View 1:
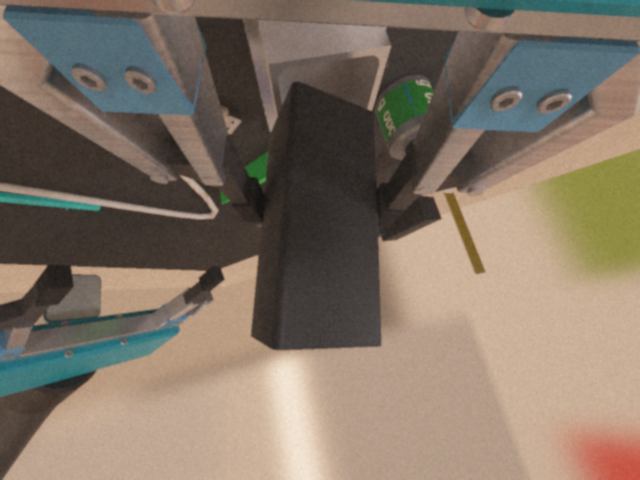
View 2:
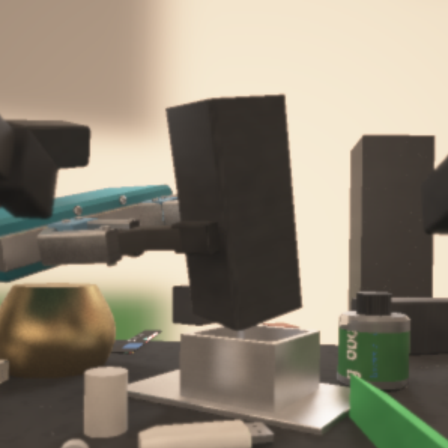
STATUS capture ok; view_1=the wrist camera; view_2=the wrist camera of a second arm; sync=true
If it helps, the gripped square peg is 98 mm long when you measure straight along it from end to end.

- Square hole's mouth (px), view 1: (327, 104)
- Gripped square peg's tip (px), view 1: (318, 126)
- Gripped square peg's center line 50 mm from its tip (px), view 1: (315, 223)
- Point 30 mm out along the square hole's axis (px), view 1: (342, 155)
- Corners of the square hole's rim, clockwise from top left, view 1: (276, 69), (382, 53), (362, 127), (287, 141)
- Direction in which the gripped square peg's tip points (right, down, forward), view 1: [0.03, -0.97, 0.26]
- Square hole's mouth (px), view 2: (252, 332)
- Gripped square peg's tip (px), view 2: (246, 310)
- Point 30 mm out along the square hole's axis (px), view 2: (253, 272)
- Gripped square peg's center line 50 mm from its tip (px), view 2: (235, 208)
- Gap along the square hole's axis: 12 mm
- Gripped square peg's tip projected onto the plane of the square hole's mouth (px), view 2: (246, 333)
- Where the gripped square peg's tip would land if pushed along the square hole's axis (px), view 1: (313, 107)

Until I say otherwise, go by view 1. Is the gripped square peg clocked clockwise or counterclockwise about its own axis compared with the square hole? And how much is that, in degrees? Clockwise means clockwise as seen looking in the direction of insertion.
Clockwise, 23 deg

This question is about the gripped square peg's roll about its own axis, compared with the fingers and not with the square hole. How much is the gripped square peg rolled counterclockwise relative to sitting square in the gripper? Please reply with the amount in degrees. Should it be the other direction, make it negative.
-23

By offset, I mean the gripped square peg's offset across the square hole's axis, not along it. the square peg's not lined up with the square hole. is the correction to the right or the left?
to the right

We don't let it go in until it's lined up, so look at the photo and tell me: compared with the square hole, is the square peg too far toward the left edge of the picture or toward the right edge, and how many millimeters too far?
Toward the left edge, 7 mm

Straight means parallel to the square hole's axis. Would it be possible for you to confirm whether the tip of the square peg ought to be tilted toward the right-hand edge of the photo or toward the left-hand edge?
It ought to be tilted toward the left-hand edge.
